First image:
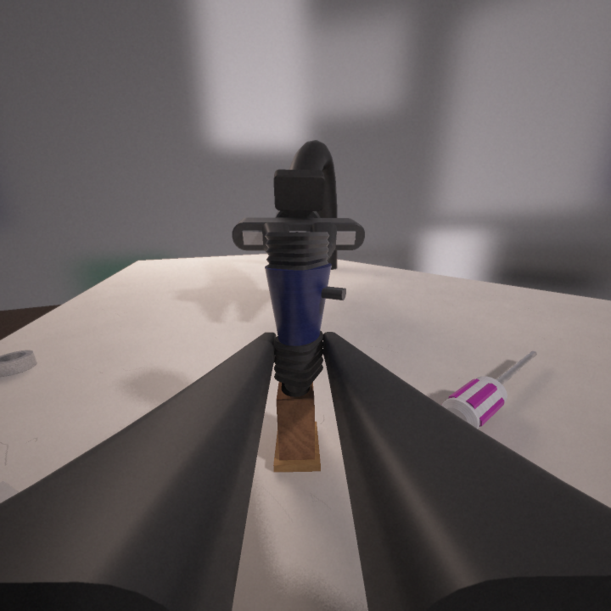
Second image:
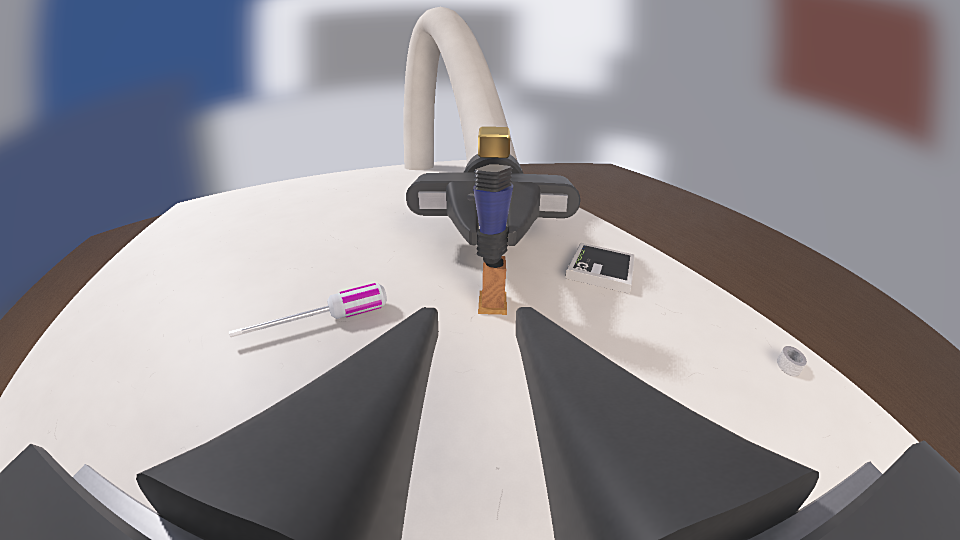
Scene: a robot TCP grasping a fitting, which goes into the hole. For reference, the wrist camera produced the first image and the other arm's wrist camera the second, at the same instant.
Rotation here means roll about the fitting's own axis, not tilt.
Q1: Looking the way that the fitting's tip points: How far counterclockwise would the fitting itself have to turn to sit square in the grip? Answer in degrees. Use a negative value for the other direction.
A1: 27.3
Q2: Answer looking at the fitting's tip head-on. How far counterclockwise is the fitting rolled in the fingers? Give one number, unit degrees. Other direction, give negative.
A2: 27.3
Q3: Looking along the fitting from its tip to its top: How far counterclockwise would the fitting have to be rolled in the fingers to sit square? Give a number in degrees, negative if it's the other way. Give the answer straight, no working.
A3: -27.3
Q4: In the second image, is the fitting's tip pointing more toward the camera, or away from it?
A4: away
